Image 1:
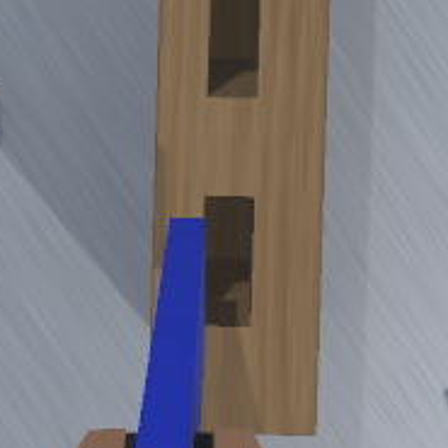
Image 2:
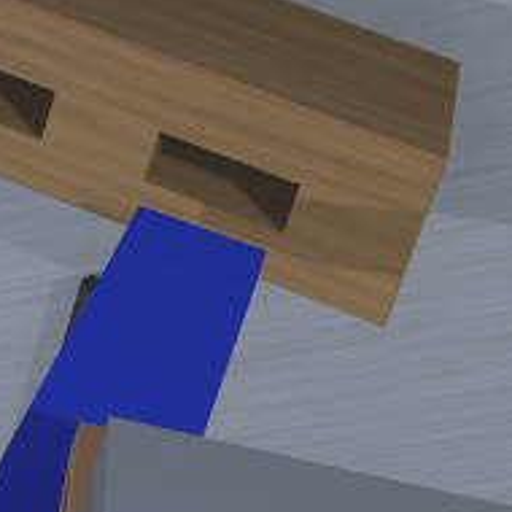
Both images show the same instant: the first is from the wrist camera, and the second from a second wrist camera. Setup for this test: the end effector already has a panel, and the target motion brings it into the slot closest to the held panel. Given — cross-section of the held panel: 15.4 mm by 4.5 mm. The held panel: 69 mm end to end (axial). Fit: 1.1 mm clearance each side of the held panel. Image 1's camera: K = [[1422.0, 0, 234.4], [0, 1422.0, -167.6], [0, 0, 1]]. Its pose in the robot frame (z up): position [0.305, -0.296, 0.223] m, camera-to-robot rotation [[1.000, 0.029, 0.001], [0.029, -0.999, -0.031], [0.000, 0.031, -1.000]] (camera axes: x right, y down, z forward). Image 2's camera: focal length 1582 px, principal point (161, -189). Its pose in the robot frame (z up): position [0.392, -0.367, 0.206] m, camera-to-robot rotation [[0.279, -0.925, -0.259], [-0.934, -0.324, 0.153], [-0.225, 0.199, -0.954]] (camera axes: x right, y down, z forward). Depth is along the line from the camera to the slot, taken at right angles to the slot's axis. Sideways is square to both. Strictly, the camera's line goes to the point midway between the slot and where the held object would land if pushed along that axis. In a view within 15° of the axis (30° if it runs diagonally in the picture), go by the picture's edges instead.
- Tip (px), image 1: (187, 276)
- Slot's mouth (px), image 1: (227, 261)
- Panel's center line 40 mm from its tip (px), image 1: (174, 411)
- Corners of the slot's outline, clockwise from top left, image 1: (204, 195), (254, 196), (250, 327), (200, 325)
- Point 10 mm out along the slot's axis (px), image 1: (227, 287)
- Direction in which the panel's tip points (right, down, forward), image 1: [0.00, -0.03, 1.00]
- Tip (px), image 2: (197, 244)
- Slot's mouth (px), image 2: (221, 182)
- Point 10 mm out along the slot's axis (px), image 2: (204, 220)
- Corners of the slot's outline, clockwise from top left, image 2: (159, 130), (300, 184), (283, 234), (143, 180)
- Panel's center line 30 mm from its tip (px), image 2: (134, 386)
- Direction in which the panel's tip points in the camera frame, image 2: [0.23, -0.20, 0.95]
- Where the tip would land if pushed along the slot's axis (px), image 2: (208, 219)
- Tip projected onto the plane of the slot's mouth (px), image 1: (189, 260)
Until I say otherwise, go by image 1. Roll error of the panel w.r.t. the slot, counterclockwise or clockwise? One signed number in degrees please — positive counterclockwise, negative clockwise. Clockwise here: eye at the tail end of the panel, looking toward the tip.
2
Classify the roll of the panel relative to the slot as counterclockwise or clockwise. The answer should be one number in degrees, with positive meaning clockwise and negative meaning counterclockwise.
-2
